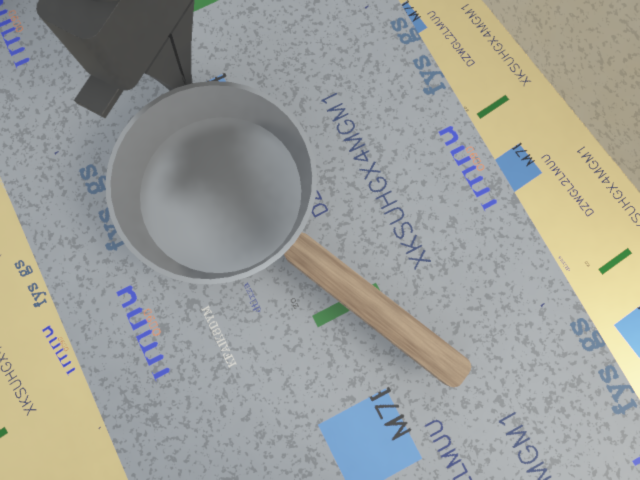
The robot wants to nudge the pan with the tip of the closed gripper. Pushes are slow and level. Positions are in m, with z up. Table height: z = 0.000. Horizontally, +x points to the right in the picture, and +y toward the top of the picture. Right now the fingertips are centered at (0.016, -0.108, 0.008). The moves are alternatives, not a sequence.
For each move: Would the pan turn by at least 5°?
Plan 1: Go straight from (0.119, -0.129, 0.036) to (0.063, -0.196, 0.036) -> No
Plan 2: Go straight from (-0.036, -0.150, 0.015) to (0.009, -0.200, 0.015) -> Yes
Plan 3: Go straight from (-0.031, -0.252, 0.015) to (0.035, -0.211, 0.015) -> No
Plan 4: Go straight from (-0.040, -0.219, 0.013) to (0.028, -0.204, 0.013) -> No
